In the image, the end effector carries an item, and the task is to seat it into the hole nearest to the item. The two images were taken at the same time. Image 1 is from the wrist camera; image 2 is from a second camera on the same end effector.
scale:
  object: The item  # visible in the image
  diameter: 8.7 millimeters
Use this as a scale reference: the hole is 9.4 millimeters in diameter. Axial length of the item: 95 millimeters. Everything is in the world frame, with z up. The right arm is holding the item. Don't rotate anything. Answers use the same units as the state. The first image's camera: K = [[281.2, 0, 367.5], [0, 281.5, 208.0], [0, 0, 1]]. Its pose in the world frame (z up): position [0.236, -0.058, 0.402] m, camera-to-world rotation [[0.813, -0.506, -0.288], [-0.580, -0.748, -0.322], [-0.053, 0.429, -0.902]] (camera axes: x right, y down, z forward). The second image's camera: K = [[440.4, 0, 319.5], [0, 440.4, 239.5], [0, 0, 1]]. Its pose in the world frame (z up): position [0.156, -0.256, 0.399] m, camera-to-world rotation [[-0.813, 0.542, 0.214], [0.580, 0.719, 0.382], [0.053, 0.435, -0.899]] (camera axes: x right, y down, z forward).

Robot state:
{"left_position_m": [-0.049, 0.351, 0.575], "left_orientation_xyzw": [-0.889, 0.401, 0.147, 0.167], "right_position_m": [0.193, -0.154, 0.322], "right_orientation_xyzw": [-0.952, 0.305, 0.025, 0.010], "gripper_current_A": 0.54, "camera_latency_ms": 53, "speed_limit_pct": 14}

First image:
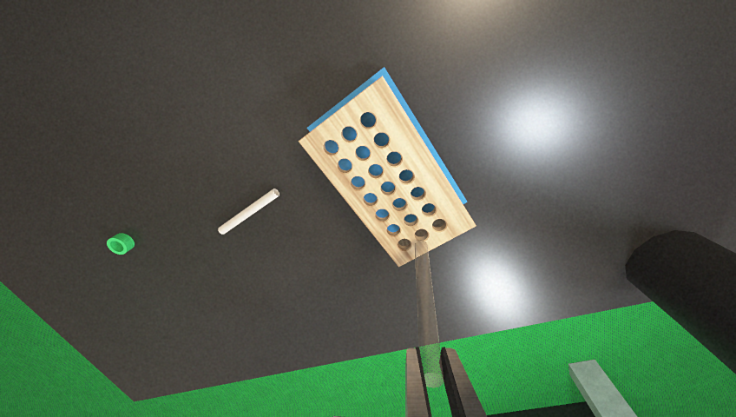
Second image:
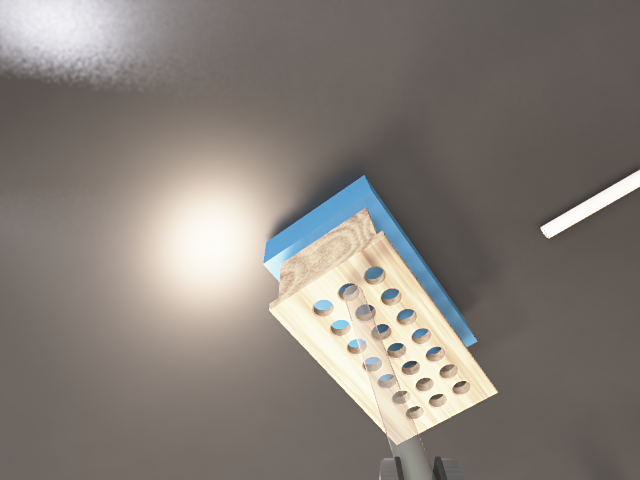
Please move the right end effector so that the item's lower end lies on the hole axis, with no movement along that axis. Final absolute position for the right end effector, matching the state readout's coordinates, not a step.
[0.196, -0.151, 0.322]
